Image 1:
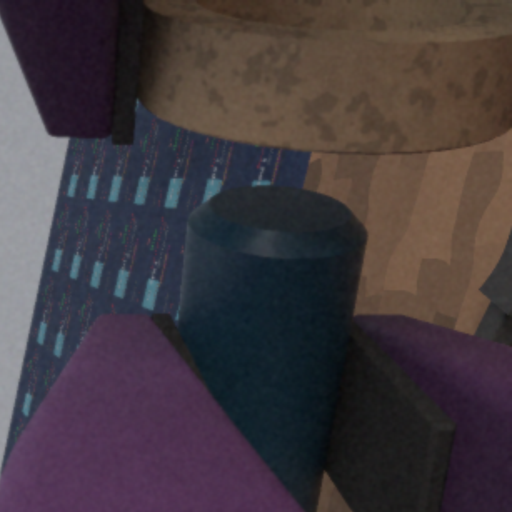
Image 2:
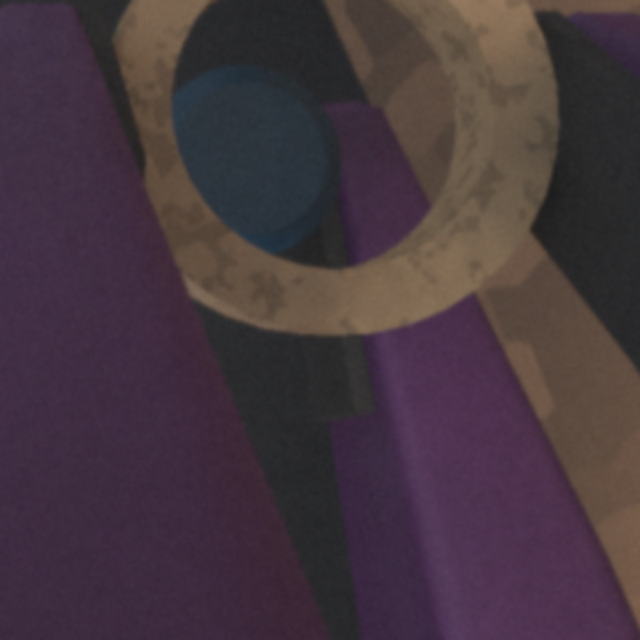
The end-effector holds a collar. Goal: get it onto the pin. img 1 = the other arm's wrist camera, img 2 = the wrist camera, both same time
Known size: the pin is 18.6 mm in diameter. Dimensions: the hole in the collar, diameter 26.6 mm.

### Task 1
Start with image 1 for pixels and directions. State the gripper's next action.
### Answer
It's lined up and straight, so push it straight on.
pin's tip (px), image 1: [279, 207]
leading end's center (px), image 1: [318, 101]
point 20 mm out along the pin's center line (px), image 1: [307, 8]
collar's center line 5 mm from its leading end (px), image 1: [326, 51]
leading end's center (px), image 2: [305, 121]
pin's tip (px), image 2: [249, 158]
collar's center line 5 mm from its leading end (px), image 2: [319, 113]
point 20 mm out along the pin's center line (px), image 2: [299, 132]
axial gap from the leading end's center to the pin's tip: 11 mm
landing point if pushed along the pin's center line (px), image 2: [278, 135]
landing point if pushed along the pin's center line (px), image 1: [303, 201]
